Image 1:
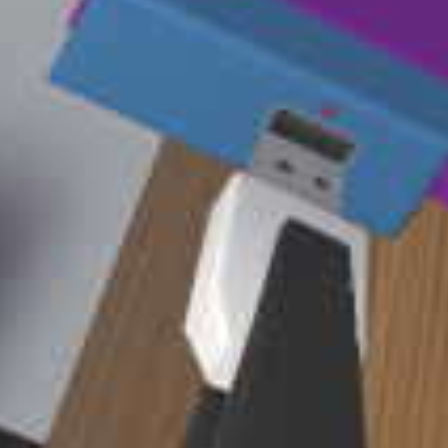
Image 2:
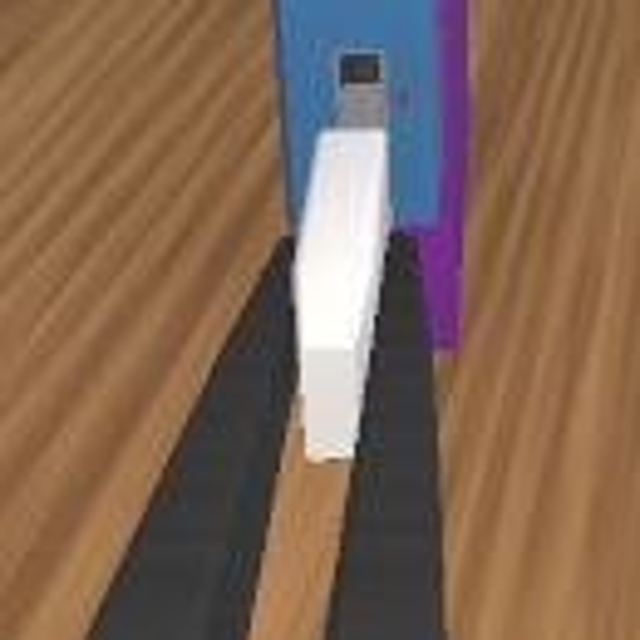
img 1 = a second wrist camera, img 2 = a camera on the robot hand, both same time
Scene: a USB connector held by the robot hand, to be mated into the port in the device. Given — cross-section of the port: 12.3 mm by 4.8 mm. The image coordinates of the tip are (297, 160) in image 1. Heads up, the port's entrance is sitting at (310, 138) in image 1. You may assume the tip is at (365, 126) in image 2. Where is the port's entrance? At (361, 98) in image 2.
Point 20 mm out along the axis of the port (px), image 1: (297, 241)
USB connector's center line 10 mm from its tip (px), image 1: (291, 211)
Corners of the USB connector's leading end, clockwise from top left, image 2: (343, 82), (382, 81), (386, 169), (348, 170)
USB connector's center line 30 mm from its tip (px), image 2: (337, 342)
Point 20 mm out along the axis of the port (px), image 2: (338, 220)
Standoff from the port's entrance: 7.7 mm
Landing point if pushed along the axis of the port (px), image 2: (372, 83)
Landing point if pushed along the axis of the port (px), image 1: (302, 124)
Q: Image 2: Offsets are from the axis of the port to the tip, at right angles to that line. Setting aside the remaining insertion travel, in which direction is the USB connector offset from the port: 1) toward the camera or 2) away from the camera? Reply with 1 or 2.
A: 1
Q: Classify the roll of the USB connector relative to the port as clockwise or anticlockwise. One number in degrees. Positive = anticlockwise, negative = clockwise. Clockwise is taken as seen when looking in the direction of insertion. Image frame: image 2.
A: 0
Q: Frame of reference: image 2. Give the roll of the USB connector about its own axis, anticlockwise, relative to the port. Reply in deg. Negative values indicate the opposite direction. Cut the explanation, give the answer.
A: 0
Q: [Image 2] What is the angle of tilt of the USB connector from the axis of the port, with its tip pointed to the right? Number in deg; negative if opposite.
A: -2
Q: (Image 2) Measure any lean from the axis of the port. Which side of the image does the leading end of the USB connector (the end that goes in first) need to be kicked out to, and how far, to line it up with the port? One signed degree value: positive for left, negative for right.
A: -2°
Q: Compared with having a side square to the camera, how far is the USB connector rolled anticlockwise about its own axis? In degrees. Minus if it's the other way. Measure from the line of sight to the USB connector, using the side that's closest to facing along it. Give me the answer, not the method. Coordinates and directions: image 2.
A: 8
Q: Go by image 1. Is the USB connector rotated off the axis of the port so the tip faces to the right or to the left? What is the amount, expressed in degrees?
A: Left, 1 degree
